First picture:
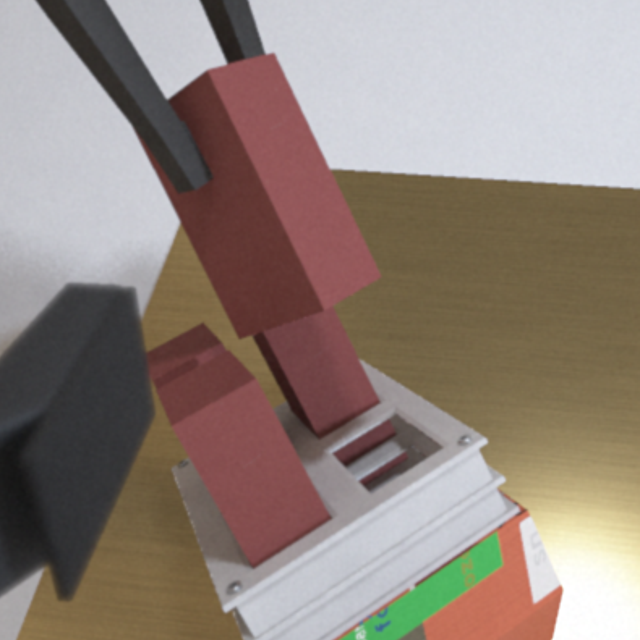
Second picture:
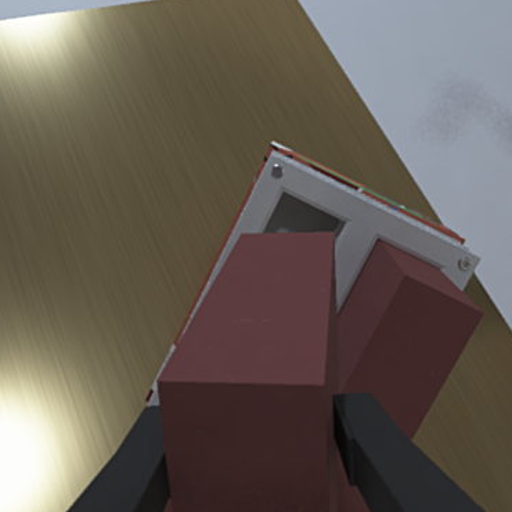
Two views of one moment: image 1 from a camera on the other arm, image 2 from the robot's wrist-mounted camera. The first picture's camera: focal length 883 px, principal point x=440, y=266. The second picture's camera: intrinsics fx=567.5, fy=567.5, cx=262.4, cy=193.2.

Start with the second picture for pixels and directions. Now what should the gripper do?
Swing the gripped object's rear end 6° right and 7° up in the image, pivoting on its tip. Twist it 29° clockwise, as seen from its rear end. Shift the gripped object 0.1 cm left and 0.1 cm up in the image. Then guide it straight in.
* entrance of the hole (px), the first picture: x=382, y=447
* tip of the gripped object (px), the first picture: x=309, y=309
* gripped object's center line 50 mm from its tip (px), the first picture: x=246, y=180
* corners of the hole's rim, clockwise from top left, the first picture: x=328, y=449, x=393, y=409, x=443, y=445, x=369, y=492
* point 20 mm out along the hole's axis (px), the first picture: x=359, y=402
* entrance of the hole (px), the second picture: x=288, y=259
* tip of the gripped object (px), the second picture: x=291, y=306
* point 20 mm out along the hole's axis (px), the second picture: x=288, y=272
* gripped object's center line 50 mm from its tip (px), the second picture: x=271, y=396
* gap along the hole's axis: 6.0 cm
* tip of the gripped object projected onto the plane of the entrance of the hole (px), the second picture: x=290, y=261
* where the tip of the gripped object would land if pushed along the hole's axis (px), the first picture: x=380, y=448
